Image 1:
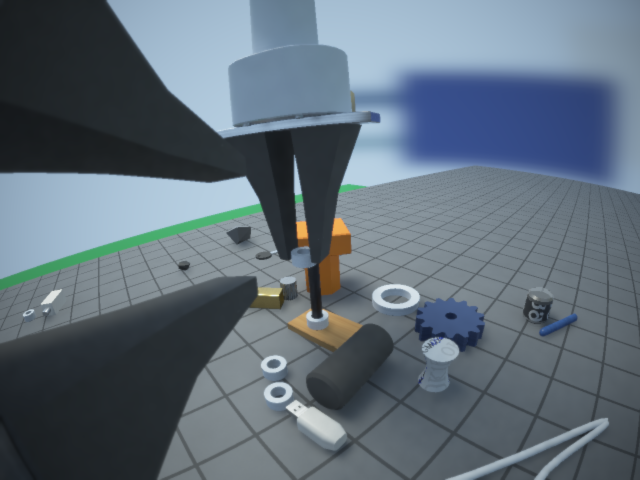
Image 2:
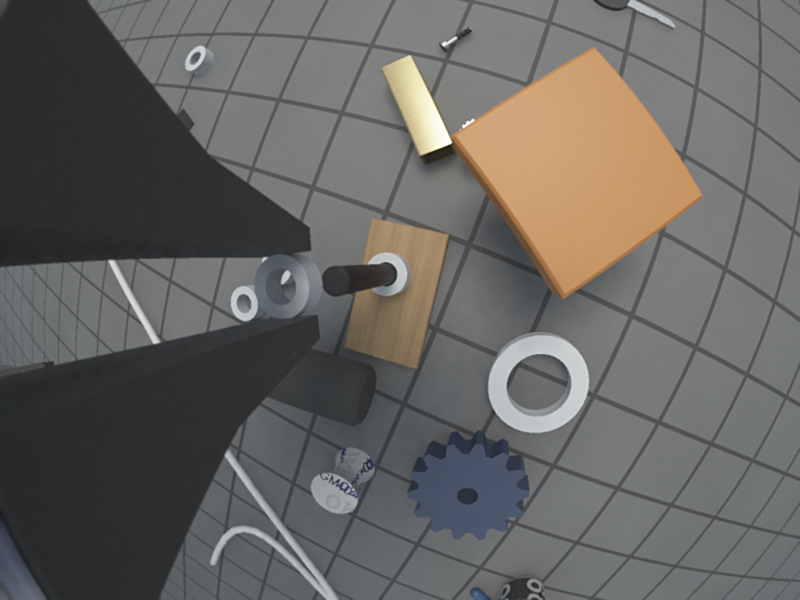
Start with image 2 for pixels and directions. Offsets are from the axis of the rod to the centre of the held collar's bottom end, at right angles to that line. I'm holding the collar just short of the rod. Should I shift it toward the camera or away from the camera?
I should shift it toward the camera.
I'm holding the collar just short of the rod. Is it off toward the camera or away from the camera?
It's off away from the camera.
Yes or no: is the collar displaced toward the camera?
No
